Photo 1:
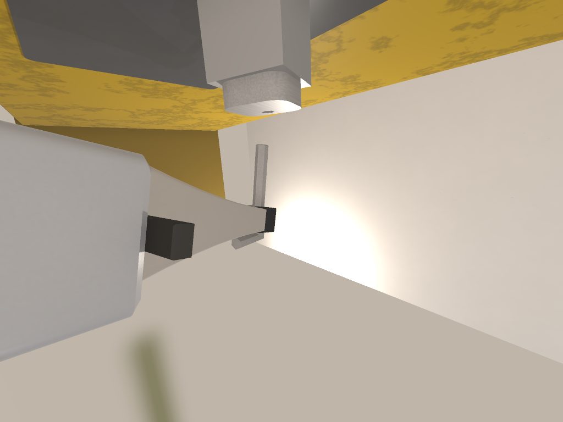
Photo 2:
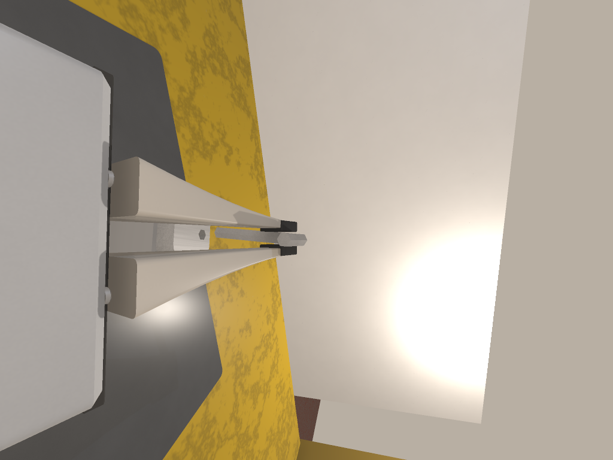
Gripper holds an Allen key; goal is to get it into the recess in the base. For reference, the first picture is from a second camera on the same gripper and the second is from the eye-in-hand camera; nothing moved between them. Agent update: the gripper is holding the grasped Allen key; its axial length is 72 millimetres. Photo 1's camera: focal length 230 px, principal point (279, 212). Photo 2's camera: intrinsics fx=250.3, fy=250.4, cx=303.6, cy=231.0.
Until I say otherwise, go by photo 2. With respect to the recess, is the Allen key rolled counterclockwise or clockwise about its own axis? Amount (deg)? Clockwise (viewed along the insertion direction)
Can't tell exactly from this view: probably between 16 degrees clockwise and 17 degrees counterclockwise. I'd look again from closer, or from another side.

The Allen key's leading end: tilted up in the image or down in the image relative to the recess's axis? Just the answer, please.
Up

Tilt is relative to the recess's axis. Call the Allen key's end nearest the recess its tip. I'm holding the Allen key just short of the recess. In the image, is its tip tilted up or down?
Up

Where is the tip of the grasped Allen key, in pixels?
(217, 232)

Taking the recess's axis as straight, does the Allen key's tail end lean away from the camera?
No

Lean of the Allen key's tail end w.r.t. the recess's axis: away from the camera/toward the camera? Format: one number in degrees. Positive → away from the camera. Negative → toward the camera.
-6

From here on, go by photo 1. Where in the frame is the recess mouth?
(268, 112)

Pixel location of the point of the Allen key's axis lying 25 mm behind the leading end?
(260, 180)

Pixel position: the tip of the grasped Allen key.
(262, 144)

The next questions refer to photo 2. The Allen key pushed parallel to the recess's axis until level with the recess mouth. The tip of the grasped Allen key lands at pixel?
(192, 233)

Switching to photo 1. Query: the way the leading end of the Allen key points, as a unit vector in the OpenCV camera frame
[0.08, -0.98, -0.20]

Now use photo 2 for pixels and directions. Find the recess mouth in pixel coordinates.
(202, 234)

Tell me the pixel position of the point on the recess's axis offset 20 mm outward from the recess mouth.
(223, 234)

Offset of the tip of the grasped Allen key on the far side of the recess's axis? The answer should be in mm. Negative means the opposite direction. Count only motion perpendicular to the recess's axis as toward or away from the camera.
-12.2

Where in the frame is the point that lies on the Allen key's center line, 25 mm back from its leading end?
(245, 234)

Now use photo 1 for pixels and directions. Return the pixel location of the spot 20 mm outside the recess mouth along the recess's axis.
(270, 140)

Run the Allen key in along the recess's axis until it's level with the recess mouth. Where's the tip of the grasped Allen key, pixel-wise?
(259, 109)

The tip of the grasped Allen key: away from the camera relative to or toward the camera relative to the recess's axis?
Toward

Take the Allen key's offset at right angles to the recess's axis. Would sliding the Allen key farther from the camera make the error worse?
No
